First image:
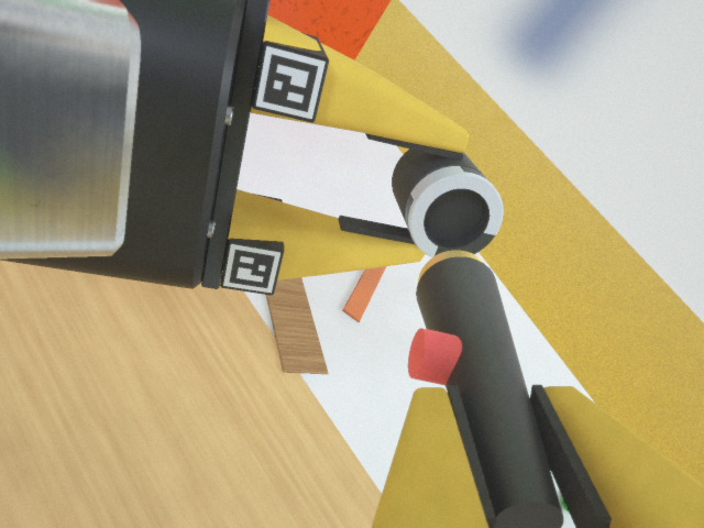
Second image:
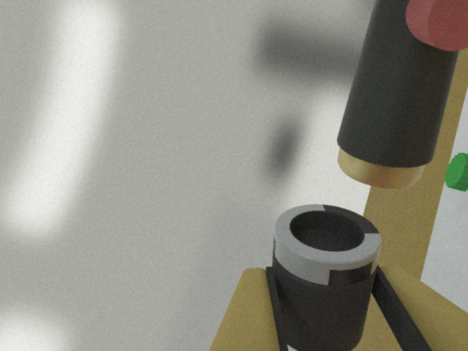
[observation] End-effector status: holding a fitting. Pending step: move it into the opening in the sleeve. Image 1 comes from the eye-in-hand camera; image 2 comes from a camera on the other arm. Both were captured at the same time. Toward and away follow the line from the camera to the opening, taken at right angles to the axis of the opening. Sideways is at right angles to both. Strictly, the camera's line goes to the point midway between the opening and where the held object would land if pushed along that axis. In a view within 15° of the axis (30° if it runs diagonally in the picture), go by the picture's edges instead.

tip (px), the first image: [452, 279]
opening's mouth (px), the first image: [456, 220]
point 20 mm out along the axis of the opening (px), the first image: [475, 250]
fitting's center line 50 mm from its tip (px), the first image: [492, 408]
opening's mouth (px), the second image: [326, 229]
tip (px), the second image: [377, 168]
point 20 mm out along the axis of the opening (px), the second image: [334, 165]
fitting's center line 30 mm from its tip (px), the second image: [409, 45]
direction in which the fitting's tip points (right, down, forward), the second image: [-0.02, 0.86, 0.51]
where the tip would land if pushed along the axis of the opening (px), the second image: [365, 235]
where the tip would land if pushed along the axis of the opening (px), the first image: [435, 245]
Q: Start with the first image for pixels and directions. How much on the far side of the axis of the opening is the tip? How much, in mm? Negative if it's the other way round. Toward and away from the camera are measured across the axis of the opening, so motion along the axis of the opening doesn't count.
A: 4.6
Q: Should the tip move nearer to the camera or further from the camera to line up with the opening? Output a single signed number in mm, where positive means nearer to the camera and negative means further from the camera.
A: 4.6
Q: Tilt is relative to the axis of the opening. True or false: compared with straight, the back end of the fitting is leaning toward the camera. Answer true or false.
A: true
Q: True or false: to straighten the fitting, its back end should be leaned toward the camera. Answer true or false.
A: false
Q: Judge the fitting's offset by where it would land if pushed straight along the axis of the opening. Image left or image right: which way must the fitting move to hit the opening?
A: Image right
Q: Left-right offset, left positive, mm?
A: 9.6 mm
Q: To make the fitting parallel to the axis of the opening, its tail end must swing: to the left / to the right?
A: right
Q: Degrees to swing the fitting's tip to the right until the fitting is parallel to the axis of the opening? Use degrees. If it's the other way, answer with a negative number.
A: -5
